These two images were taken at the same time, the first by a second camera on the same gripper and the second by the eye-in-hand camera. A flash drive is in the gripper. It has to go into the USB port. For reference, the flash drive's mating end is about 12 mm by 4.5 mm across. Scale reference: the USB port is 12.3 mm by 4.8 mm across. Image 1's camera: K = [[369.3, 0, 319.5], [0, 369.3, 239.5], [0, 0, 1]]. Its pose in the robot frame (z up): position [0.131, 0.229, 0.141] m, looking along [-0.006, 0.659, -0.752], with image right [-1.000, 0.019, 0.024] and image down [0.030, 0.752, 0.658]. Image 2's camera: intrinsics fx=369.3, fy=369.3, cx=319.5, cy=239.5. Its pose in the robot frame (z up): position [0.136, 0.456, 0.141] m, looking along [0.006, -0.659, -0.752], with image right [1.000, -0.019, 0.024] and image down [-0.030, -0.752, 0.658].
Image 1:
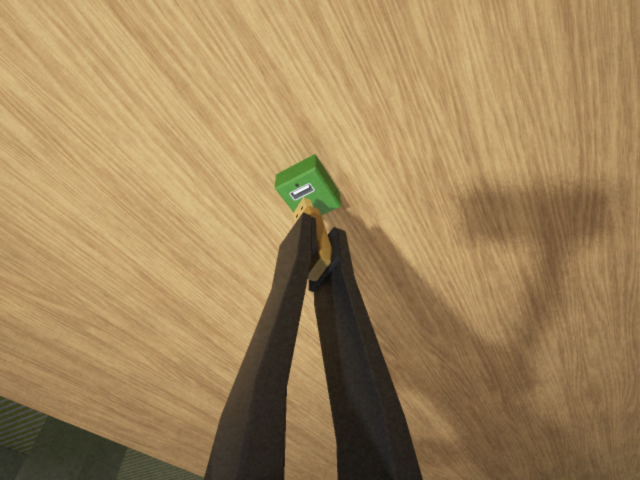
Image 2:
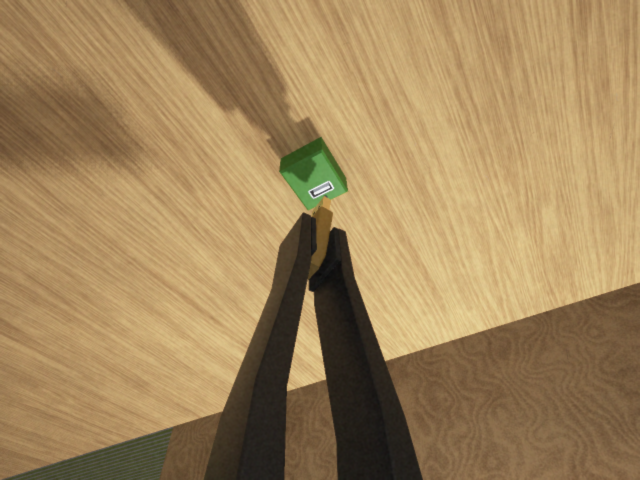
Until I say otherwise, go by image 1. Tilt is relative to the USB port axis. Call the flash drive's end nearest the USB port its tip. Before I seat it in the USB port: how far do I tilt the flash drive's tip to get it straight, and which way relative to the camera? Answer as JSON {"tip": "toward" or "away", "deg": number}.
{"tip": "toward", "deg": 2}
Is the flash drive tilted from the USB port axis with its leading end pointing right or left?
Left
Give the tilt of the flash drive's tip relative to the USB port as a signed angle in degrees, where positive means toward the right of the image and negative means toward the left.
-9°
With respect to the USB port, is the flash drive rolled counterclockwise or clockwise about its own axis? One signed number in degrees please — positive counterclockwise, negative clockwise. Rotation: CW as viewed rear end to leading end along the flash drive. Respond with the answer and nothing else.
30
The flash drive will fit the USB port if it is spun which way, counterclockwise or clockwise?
clockwise
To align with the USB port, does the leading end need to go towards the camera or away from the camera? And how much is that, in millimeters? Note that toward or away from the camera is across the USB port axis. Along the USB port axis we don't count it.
0.0 mm
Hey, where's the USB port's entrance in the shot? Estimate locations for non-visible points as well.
(301, 191)
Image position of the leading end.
(301, 207)
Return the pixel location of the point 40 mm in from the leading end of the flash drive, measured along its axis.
(315, 258)
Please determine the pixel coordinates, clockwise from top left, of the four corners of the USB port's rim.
(290, 193), (309, 183), (313, 190), (294, 199)
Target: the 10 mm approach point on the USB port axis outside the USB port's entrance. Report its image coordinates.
(301, 202)
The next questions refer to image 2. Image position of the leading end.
(321, 205)
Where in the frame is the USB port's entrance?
(321, 189)
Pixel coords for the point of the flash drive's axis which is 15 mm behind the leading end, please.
(317, 223)
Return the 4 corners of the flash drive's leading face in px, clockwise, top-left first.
(324, 195), (331, 199), (319, 214), (312, 210)
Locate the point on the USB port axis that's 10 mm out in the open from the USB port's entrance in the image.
(321, 200)
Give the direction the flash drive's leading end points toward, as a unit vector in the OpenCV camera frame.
[0.14, -0.67, 0.73]
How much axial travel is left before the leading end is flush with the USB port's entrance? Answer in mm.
14.4 mm
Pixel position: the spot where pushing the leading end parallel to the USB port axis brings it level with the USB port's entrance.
(321, 189)
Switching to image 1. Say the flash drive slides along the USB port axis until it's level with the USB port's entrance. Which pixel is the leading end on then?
(301, 191)
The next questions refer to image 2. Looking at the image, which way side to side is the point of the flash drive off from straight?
Right
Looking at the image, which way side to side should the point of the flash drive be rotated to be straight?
Left
